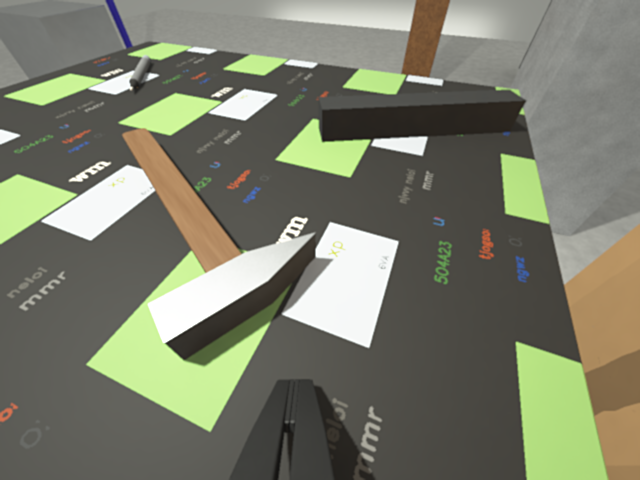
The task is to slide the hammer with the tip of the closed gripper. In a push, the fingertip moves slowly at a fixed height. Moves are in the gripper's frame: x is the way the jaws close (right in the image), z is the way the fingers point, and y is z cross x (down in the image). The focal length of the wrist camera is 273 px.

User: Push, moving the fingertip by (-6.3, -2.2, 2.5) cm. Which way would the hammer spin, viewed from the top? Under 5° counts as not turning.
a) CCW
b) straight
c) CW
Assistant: c

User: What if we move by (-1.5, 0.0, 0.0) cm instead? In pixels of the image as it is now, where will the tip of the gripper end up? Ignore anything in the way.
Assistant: (262, 383)
